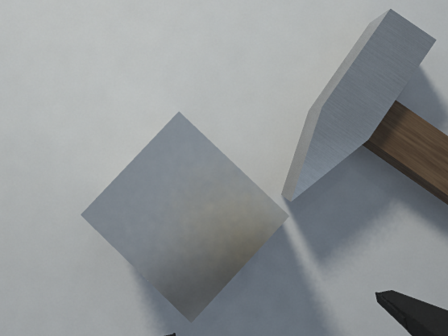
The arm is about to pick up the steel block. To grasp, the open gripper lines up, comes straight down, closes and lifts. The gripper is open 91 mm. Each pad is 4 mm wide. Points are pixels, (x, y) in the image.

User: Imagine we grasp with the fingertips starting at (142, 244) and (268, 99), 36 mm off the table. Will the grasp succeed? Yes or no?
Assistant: No
